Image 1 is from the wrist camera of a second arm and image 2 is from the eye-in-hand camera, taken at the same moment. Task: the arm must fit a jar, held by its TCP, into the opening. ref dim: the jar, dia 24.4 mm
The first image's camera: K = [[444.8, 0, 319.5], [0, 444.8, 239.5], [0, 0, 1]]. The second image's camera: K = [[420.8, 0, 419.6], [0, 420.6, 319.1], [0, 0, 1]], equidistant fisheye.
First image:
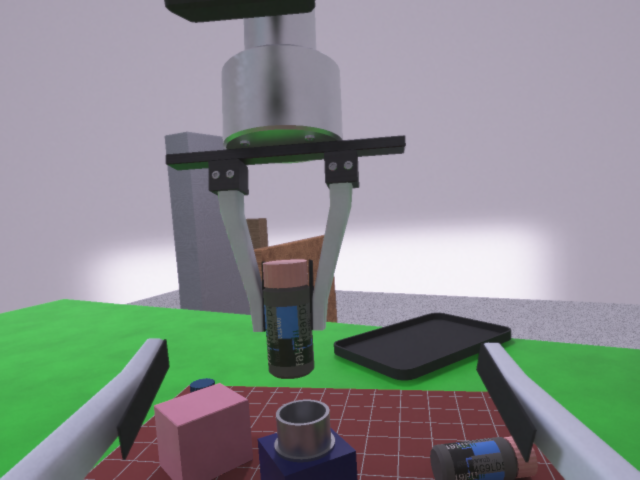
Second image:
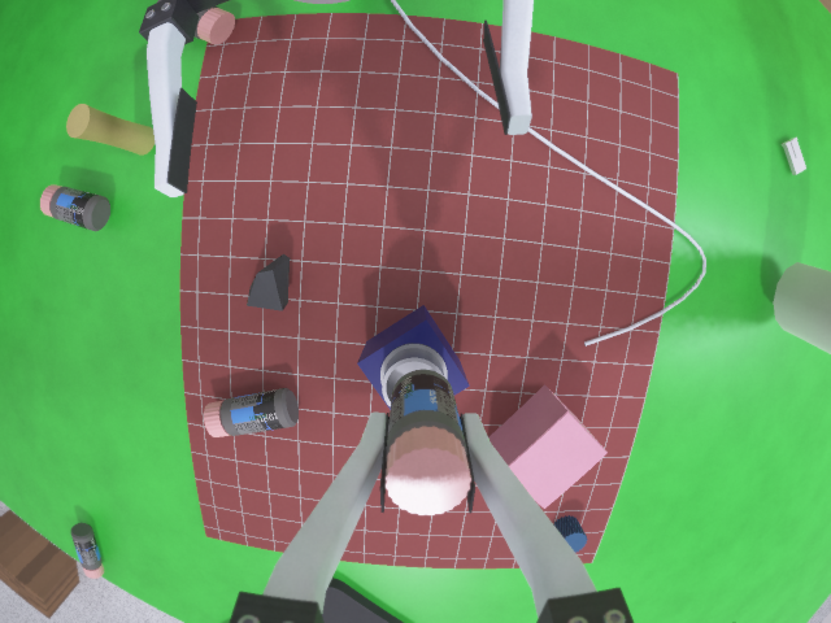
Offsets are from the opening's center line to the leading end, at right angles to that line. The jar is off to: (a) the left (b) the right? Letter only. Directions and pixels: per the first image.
a
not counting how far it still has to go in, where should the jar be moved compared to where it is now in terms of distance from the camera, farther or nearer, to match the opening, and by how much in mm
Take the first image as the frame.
farther, 5.1 mm
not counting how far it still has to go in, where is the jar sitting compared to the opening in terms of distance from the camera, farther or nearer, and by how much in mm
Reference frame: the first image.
nearer, 5.1 mm
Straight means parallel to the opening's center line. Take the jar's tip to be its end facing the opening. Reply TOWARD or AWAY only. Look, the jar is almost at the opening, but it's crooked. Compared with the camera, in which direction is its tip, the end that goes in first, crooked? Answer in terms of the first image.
TOWARD
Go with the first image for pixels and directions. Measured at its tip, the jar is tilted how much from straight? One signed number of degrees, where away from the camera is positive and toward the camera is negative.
-3°
